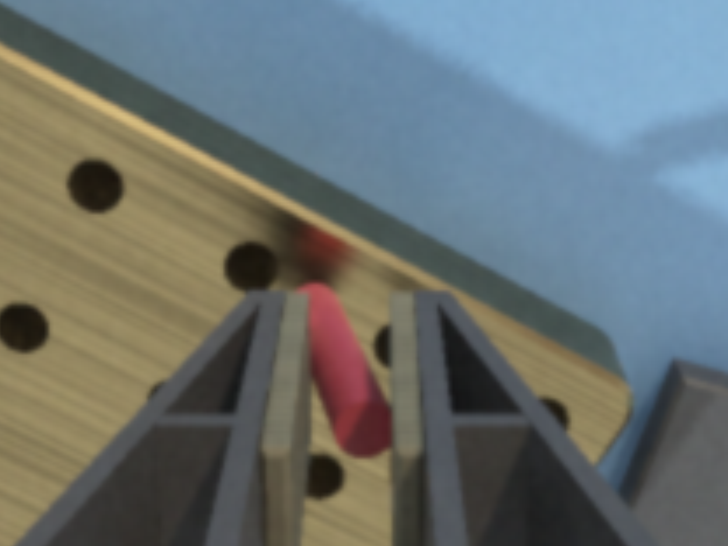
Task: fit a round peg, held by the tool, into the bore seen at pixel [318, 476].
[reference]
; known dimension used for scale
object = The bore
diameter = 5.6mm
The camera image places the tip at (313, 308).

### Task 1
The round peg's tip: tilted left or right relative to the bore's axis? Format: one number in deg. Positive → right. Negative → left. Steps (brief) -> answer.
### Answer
Tip at (313, 308)
20 mm back along its center line: (348, 390)
If it were straight, that would be at (304, 395)
The difference has a component of 43.3 px right
At about 11.82 px/mm, that's 43.3 / 11.82 = 3.7 mm
Its back end leans asin(3.7 / 20) = 11° that way, so its tip points left
Answer: -11
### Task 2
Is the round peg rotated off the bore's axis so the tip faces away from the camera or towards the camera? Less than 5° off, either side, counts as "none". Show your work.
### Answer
Tip at (313, 308)
20 mm back along its center line: (348, 390)
If it were straight, that would be at (304, 395)
The difference has a component of 7.3 px towards the camera
At about 10.73 px/mm, that's 7.3 / 10.73 = 0.7 mm
Its back end leans asin(0.7 / 20) = 2° that way, so its tip points away from the camera
Answer: none
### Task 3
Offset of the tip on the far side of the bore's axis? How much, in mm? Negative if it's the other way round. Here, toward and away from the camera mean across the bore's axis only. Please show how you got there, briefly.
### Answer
Tip at (313, 308), bore at (318, 476)
Gap along the axis ≈ 5.3 mm
Pushed straight in, it lands at (315, 289)
Its miss has a component of 186.0 px towards the camera
Scale that way ≈ 8.83 px/mm
Offset = 186.0 / 8.83 = 21.1 mm
Answer: -21.1
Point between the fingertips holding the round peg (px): (350, 362)
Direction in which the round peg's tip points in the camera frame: [-0.19, -0.35, 0.92]
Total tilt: 11°
